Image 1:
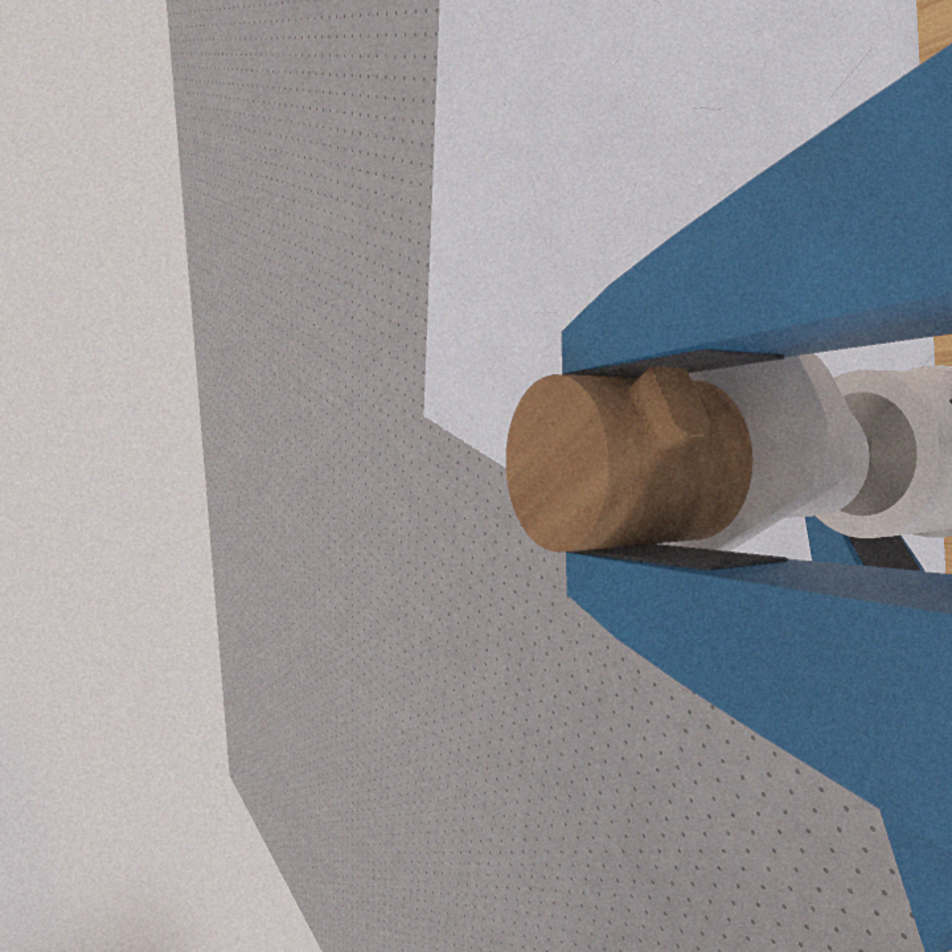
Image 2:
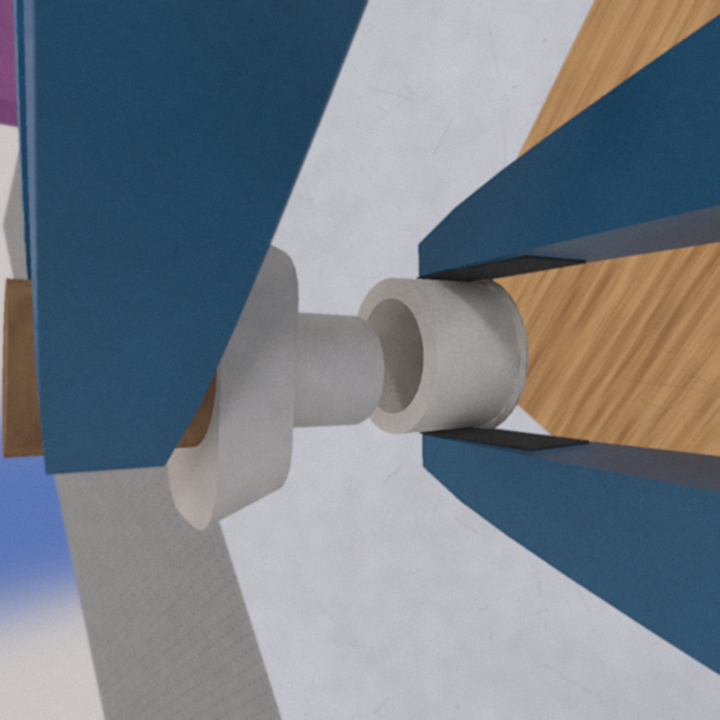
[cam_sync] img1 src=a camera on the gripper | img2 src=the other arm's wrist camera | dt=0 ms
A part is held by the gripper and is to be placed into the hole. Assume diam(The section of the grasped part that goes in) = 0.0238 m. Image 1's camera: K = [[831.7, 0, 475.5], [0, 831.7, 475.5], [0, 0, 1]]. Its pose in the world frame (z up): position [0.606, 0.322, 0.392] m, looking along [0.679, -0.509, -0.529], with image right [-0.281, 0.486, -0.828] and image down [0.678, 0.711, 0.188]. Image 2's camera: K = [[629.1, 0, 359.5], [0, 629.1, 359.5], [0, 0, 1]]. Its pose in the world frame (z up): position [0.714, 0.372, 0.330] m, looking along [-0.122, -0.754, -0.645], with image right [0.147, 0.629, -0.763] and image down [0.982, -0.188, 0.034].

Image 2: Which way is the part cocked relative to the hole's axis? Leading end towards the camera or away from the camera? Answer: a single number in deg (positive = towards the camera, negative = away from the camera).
-1
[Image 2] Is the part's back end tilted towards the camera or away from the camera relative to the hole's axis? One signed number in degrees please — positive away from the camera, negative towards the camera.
-1
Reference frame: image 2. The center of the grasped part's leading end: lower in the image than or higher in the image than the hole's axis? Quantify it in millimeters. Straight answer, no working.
lower, 3.0 mm
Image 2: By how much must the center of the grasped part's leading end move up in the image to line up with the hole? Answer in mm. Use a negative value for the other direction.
3.0
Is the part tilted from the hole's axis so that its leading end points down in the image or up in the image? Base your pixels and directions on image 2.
down
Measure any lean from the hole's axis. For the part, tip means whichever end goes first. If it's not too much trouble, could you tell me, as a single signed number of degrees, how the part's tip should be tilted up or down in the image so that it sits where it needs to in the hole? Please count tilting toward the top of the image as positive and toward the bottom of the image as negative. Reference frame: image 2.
+2°
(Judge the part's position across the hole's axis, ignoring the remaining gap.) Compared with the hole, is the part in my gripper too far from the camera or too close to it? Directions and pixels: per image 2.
It's too far from the camera.
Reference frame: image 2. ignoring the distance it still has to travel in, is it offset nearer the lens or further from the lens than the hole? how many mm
further from the lens, 1.5 mm
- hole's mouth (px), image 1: (859, 454)
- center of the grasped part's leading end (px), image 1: (819, 457)
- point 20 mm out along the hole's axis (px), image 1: (790, 456)
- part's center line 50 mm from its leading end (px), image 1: (631, 461)
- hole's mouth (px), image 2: (389, 356)
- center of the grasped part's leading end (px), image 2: (356, 370)
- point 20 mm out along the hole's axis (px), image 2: (308, 357)
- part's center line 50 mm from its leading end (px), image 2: (114, 368)
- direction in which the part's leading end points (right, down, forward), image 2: [0.86, 0.01, 0.51]
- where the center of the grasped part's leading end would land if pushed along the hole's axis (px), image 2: (386, 369)
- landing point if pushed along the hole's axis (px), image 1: (845, 456)
